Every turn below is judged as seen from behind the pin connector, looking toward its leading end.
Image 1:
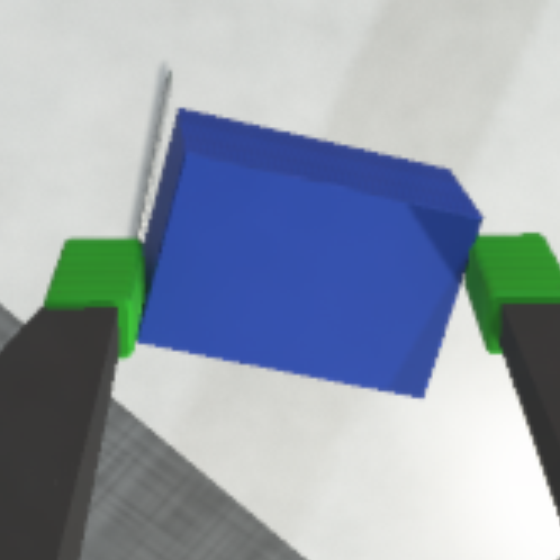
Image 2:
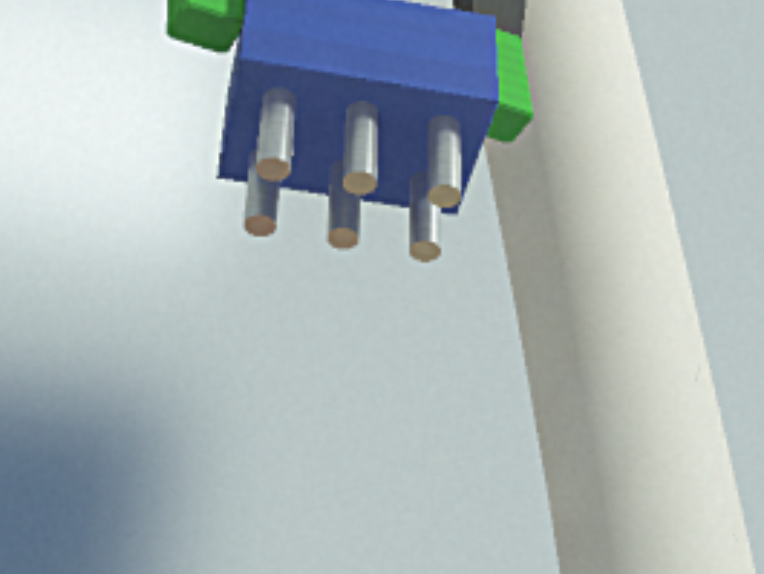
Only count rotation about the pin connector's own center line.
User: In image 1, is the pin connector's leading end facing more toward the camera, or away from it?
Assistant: away

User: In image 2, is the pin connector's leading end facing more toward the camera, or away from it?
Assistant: toward

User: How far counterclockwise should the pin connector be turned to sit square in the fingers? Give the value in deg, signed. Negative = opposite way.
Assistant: 16
